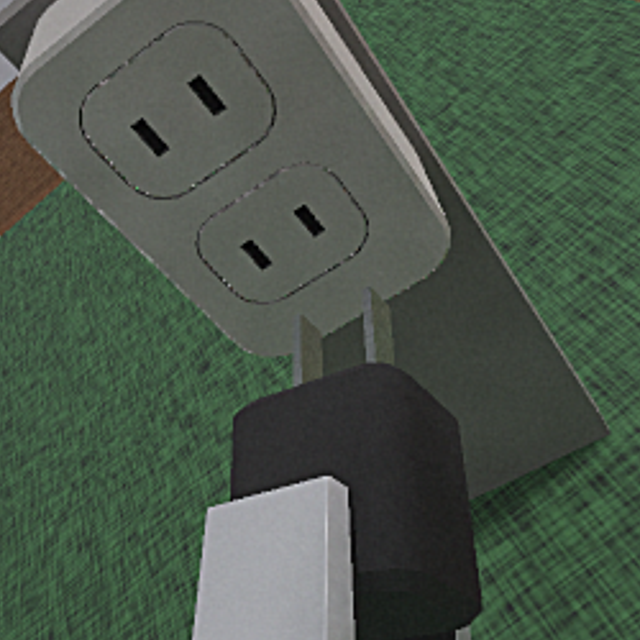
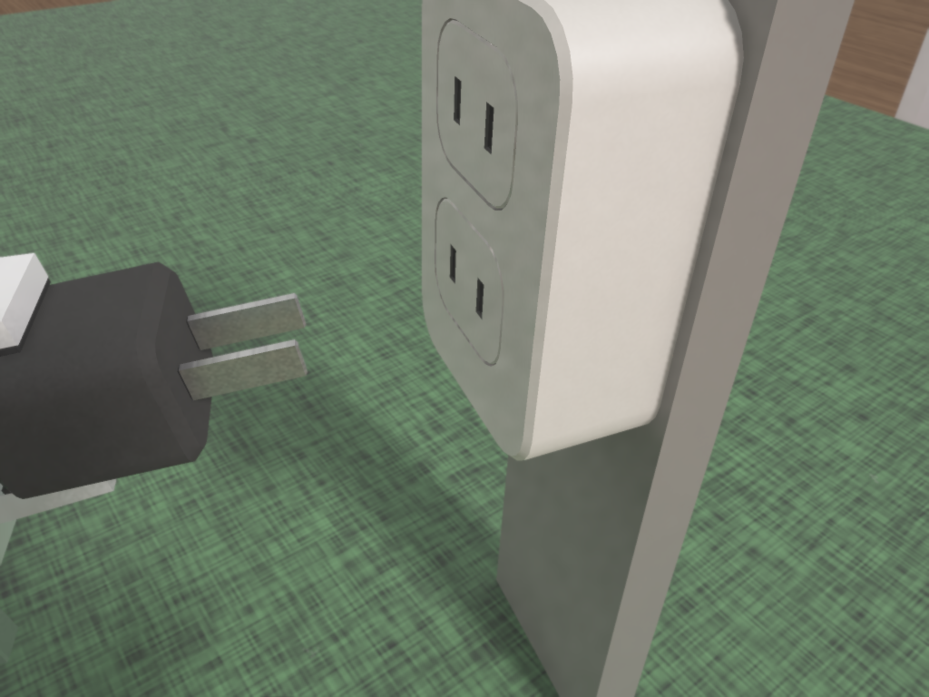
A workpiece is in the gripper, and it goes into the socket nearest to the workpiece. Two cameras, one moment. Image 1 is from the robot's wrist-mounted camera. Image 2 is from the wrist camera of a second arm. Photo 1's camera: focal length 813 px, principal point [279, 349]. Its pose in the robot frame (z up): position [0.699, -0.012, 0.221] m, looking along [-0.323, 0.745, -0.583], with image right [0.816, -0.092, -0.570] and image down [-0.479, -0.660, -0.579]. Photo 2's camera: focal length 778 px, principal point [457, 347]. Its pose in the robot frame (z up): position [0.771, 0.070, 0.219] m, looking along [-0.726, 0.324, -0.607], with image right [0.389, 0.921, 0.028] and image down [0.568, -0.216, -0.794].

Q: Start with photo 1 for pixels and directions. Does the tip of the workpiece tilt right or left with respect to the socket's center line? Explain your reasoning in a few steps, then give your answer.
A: Tip at [340, 309]
30 mm back along its center line: [349, 484]
If it were straight, that would be at [374, 451]
The difference has a component of 30.5 px left
At about 7.36 px/mm, that's 30.5 / 7.36 = 4.1 mm
Its tail end leans asin(4.1 / 30) = 8° that way, so its tip points right
Final answer: Right
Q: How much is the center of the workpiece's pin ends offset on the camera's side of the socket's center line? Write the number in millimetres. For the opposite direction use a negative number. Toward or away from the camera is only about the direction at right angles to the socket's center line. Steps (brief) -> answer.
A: Photo 1: tip at [340, 309], socket at [282, 238]
Photo 2: tip at [302, 332], socket at [465, 280]
Let g be the gap along the axis, d the offset away from photo 1's camera, and s the offset to the right in photo 1
s ≈ 7.4 mm
In photo 1 it looks 12.7 mm out along the axis: 0.56 g + 0.83 d - 0.03 s = 12.7
In photo 2 it looks 27.6 mm out along the axis: 0.94 g + 0.3 d - 0.18 s = 27.6
Solving: g = 32.9 mm, d = -6.6 mm
Final answer: 6.6
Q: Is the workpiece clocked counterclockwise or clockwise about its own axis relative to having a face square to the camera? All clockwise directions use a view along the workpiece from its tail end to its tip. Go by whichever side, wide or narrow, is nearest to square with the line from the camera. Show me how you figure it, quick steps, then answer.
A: Across its tip, its midline runs from [303, 323] to [379, 294]
Square to the camera, that would run from [296, 312] to [385, 307]
So it's rolled about 29° counterclockwise
Final answer: Counterclockwise
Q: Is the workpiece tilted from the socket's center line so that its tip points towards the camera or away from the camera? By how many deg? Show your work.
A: If it were straight, the workpiece would be seen about 40° from end-on
It's seen about 55° from end-on
Its tail end leans 55 - 40 = 15° away from the camera, so its tip points towards the camera
Final answer: 15 deg towards
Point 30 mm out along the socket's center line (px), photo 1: [299, 337]
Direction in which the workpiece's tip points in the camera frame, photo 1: [0.00, -0.84, 0.54]
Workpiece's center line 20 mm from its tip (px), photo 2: [179, 359]
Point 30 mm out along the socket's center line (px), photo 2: [308, 313]
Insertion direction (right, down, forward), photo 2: [0.92, -0.22, 0.32]
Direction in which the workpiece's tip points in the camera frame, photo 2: [0.98, -0.21, 0.04]
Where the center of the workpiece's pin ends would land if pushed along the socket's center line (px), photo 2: [488, 293]
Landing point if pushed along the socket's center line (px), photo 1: [314, 201]
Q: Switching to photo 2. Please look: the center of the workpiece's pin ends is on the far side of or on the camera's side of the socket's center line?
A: Camera's side
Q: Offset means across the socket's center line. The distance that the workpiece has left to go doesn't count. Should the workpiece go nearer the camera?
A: No
